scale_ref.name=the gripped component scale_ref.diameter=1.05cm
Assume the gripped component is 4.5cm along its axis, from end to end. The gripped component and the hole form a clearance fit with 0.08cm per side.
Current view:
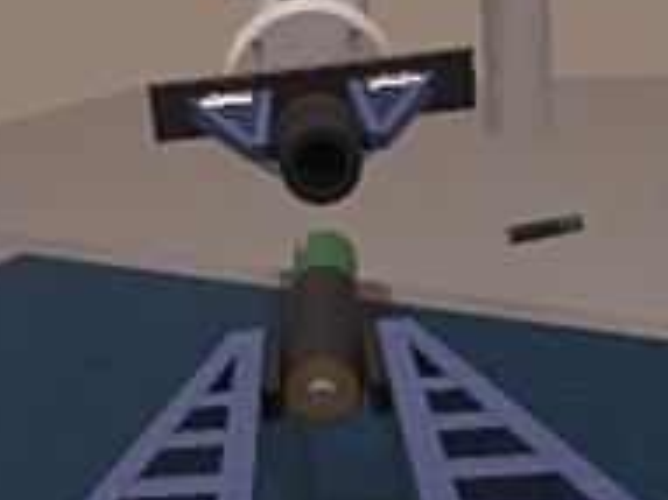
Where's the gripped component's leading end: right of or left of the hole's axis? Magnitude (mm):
left, 1.6 mm
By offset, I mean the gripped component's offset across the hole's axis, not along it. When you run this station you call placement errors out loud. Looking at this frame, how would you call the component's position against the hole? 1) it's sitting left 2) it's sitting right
1
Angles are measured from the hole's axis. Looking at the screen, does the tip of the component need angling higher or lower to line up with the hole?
Lower
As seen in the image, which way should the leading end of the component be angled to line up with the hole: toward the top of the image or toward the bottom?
bottom
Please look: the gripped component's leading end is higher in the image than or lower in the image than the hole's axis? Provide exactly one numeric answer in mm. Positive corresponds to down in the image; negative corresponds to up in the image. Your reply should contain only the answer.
2.0
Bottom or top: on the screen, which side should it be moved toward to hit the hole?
top
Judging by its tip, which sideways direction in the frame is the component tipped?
Right
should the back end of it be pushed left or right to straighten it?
right
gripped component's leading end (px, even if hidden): (324, 257)
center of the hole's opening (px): (321, 166)
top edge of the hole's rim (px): (322, 140)
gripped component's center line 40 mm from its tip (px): (322, 375)
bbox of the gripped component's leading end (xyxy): [295, 230, 354, 284]
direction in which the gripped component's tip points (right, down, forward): [0.12, -0.42, 0.90]
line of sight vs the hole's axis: 12.7 deg
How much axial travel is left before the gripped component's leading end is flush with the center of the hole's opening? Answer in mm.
Can't tell exactly when looking along the axis: roughly 46 to 68 mm. A look from the side would help.
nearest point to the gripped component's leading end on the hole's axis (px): (334, 246)
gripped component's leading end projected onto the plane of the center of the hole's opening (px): (314, 174)
